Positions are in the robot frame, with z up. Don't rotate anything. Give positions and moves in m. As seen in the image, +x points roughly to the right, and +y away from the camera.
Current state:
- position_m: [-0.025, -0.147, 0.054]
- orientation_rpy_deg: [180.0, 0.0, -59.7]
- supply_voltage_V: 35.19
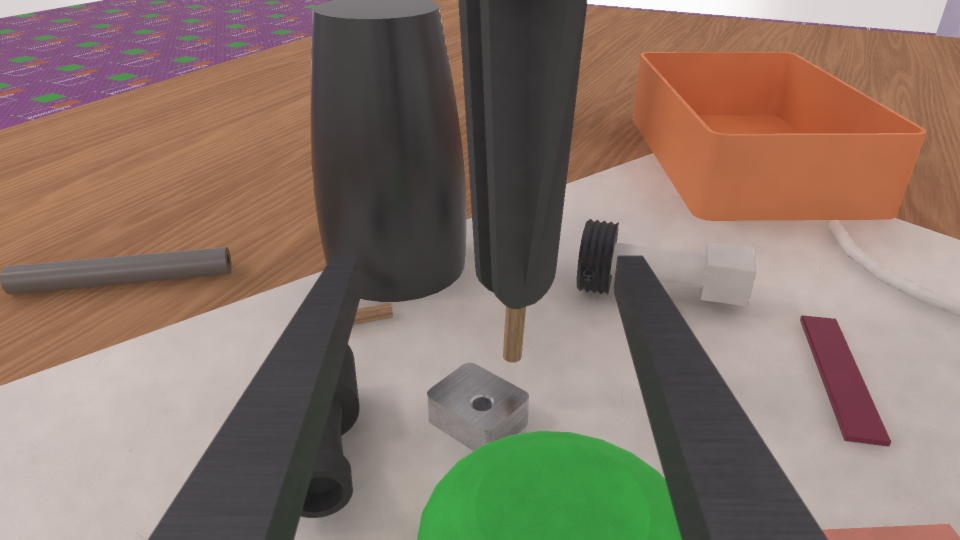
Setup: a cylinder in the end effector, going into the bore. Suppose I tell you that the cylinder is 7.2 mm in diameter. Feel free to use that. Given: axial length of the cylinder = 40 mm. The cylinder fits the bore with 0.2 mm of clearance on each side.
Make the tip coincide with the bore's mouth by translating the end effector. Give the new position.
[-0.036, -0.160, 0.043]
